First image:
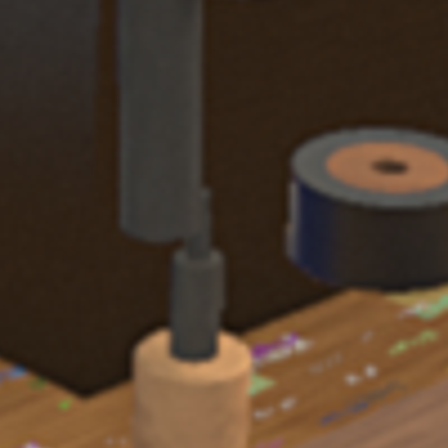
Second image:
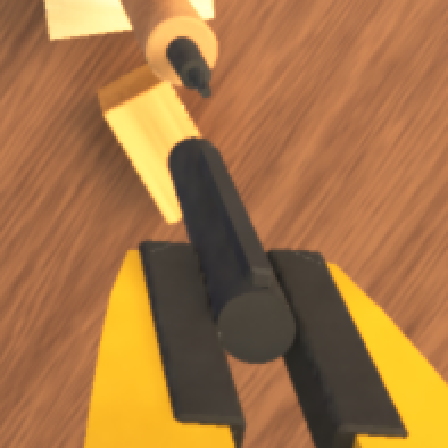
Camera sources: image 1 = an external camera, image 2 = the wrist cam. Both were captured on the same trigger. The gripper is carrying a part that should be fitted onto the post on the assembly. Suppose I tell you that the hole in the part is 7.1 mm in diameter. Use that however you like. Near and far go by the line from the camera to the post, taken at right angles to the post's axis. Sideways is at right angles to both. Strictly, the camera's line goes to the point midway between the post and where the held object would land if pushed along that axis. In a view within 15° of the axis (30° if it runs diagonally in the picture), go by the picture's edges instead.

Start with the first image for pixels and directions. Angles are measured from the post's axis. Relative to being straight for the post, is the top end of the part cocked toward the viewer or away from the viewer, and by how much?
Away from the viewer, 3°
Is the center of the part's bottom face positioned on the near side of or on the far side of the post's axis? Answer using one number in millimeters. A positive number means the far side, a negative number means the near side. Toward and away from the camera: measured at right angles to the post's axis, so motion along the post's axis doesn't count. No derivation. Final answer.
-12
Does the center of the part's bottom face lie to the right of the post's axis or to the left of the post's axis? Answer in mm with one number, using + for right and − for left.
-4
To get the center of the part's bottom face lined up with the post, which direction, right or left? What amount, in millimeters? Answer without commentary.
4 mm right
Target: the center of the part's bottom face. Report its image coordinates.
(161, 227)
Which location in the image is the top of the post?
(200, 192)
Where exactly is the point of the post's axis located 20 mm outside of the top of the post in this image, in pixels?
(207, 36)
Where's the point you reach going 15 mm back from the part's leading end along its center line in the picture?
(160, 106)
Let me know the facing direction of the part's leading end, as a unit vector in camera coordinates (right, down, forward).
[-0.02, 0.94, 0.33]
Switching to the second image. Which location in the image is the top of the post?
(206, 92)
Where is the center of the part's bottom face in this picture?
(193, 161)
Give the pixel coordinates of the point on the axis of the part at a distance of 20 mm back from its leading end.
(214, 216)
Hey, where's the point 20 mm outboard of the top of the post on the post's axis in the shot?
(235, 143)
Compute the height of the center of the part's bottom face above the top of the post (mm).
0
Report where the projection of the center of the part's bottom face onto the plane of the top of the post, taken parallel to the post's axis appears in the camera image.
(193, 160)
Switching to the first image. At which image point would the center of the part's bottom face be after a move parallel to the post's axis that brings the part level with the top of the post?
(161, 231)
